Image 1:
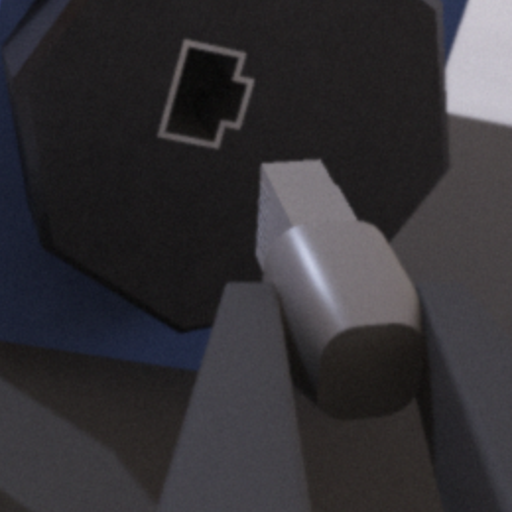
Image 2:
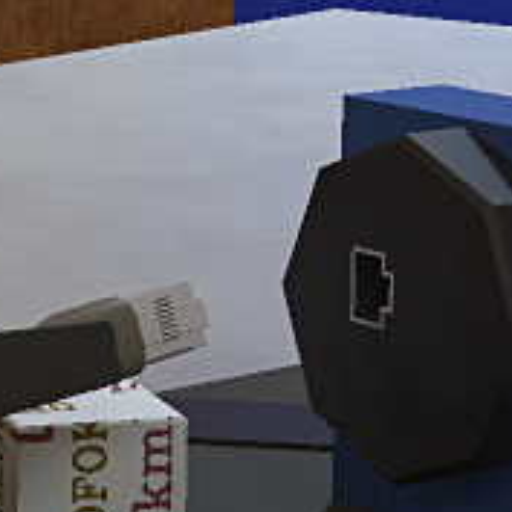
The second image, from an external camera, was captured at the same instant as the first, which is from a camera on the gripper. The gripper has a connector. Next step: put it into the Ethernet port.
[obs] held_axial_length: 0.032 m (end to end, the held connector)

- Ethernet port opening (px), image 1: [201, 94]
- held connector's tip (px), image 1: [287, 207]
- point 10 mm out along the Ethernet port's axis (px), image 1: [218, 117]
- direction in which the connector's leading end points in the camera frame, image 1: [-0.19, -0.53, 0.83]
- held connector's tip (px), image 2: [187, 314]
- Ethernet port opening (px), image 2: [367, 287]
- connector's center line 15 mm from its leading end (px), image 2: [120, 336]
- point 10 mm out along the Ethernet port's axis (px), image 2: [326, 293]
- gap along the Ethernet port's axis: 42.3 mm
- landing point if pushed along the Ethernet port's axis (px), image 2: [368, 286]
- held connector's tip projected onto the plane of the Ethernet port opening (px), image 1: [202, 94]
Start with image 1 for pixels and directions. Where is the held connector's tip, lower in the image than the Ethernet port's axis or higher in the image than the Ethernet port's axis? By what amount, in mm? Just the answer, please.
higher, 0.1 mm
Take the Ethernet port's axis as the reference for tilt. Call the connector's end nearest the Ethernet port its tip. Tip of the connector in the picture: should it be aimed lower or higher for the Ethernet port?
lower
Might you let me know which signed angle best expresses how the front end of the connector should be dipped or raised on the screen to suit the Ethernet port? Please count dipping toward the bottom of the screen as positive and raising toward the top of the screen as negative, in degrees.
+7.8°
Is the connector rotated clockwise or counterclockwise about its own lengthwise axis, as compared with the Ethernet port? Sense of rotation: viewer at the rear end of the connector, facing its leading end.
counterclockwise
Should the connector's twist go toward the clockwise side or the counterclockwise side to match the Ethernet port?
clockwise
